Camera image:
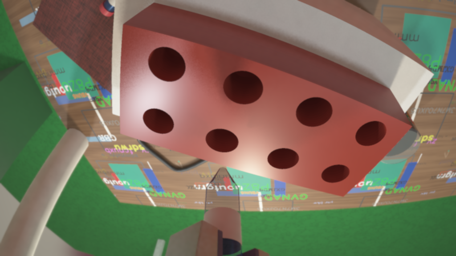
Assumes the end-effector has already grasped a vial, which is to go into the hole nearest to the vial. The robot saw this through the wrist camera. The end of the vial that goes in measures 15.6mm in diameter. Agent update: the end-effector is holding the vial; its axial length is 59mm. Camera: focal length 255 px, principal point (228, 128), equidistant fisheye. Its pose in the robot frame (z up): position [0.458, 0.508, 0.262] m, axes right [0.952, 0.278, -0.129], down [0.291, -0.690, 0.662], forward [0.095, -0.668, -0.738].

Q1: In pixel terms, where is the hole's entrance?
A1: (221, 141)
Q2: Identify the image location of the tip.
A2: (222, 169)
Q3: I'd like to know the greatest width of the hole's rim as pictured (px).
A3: 33 px
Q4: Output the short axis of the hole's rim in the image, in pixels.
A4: 23 px
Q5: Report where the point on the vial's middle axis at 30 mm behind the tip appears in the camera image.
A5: (222, 219)
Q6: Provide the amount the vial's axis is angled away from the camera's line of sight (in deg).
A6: 45°
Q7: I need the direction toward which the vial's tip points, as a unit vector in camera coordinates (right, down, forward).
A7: [-0.01, -0.59, 0.81]
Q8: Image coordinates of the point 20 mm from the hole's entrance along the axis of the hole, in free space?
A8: (216, 168)
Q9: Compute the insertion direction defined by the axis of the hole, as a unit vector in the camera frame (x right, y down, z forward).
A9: [0.13, -0.66, 0.74]
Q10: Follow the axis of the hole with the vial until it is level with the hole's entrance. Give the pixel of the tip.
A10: (227, 142)
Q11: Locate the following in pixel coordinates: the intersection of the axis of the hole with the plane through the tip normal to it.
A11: (216, 167)
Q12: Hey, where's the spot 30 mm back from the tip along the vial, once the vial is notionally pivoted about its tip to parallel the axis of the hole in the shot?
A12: (212, 222)
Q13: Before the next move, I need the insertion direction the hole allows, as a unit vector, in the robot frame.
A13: [0.00, 0.00, -1.00]
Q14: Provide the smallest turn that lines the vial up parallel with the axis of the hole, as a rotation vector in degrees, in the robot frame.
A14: [8, -6, 0]
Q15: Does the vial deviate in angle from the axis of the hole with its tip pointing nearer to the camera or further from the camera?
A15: Further
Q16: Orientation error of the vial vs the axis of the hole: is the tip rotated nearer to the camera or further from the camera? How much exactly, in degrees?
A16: Further, 7°
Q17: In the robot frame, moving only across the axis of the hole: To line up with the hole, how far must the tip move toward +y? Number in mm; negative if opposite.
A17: 0.1
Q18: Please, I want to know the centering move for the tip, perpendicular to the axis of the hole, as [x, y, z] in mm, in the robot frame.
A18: [-3.4, 0.1, 0.0]
